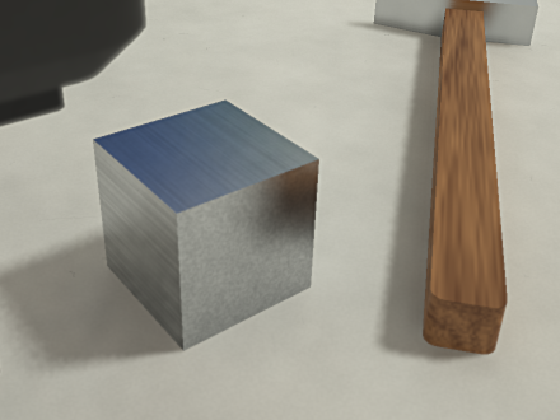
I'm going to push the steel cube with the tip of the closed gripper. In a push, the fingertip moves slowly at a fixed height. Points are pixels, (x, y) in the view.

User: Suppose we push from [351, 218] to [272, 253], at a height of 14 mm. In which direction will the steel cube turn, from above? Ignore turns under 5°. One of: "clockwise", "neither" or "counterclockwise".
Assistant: clockwise
